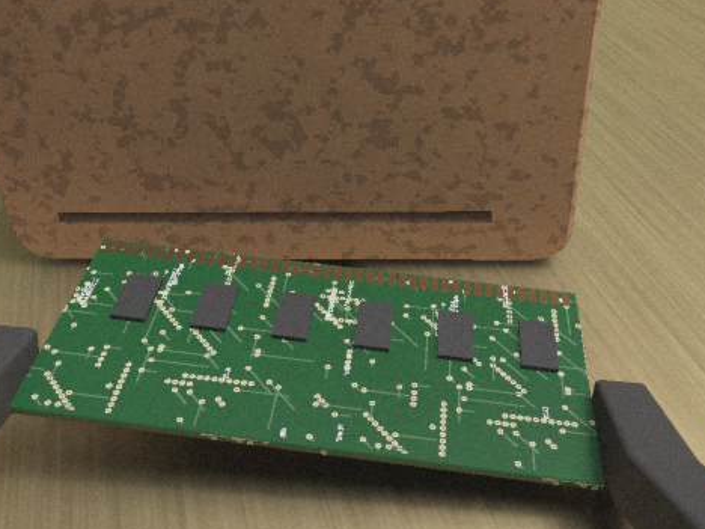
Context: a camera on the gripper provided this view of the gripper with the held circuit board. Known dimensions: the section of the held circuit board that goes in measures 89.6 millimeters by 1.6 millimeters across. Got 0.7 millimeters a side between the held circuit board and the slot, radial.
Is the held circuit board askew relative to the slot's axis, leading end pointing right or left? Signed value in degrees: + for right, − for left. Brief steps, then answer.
Leading end at (335, 268)
30 mm back along its center line: (310, 388)
If it were straight, that would be at (319, 388)
The difference has a component of 7.8 px left
At about 6.23 px/mm, that's 7.8 / 6.23 = 1.3 mm
Its back end leans asin(1.3 / 30) = 2° that way, so its leading end points right
So: 2
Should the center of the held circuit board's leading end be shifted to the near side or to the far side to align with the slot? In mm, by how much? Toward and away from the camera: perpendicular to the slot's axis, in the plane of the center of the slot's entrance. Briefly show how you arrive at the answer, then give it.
Leading end at (335, 268), slot at (269, 217)
Gap along the axis ≈ 16.6 mm
Pushed straight in, it lands at (341, 216)
Its miss has a component of 15.4 px to the near side
Scale that way ≈ 3.87 px/mm
Offset = 15.4 / 3.87 = 4.0 mm
So: 4.0 mm to the far side
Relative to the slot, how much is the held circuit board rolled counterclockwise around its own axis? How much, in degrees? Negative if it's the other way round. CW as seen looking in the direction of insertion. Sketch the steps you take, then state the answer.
Across its leading end, its midline runs from (116, 242) to (562, 294)
Matched to the slot, that would run from (120, 261) to (566, 275)
So it's rolled about 6° clockwise
So: -6
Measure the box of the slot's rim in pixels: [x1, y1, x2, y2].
[61, 211, 487, 224]
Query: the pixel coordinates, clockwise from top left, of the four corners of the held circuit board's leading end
(115, 239), (563, 291), (561, 297), (116, 246)
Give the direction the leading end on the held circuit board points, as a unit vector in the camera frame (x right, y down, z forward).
[0.12, -0.60, 0.79]
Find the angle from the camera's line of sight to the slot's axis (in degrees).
38
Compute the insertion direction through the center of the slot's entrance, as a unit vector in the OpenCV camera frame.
[0.08, -0.60, 0.80]
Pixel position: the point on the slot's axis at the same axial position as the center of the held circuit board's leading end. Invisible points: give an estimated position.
(256, 269)
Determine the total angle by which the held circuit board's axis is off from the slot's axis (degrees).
2
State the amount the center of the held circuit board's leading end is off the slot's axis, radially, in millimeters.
15.1
